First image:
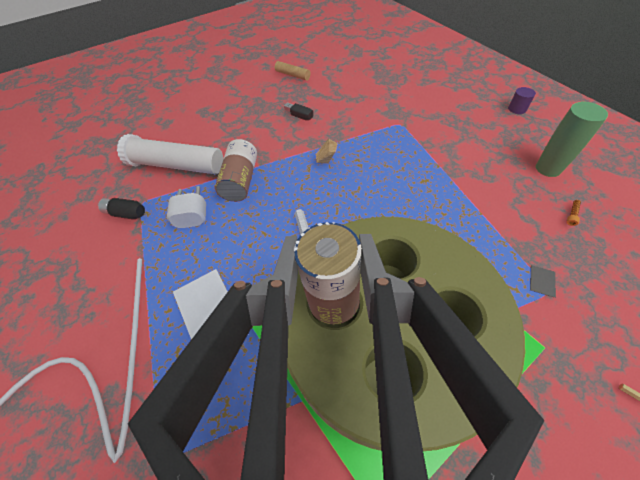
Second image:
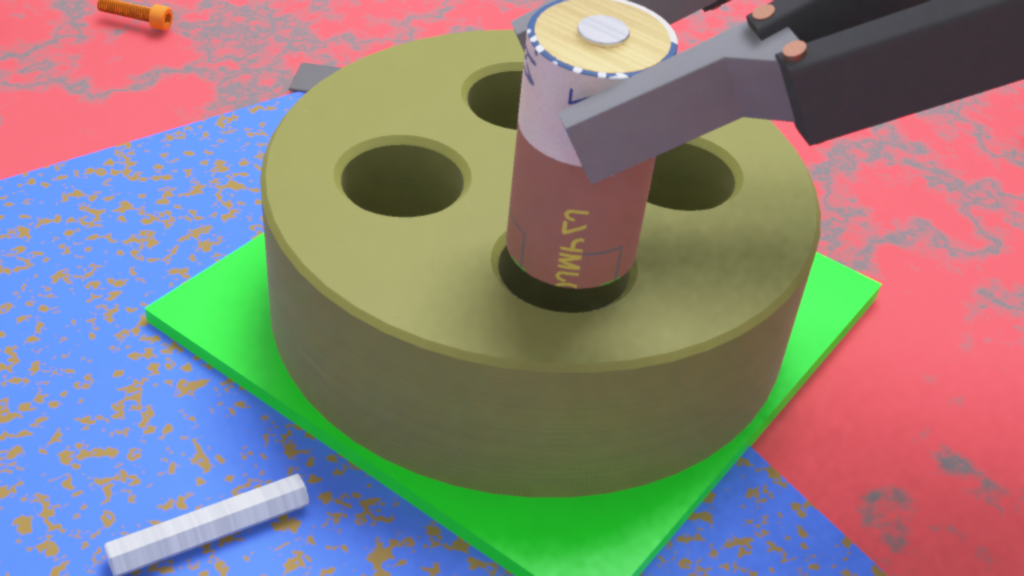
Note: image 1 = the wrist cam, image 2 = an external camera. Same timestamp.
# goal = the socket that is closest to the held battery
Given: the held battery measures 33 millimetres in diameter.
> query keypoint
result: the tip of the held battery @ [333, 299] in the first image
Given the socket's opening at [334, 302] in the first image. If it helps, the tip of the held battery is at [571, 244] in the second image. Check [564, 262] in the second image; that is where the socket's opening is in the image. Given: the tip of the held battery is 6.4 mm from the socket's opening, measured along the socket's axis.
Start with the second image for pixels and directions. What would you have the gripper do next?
Move the held battery 1.1 mm left. Then slide it straight in.
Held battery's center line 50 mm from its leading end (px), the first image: [328, 260]
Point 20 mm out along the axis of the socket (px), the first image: [334, 289]
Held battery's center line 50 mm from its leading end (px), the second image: [596, 76]
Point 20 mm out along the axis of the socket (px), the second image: [572, 200]
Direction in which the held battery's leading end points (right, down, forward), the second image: [-0.08, 0.73, 0.68]
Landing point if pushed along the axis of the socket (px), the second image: [568, 263]
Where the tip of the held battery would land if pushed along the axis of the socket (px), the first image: [333, 303]
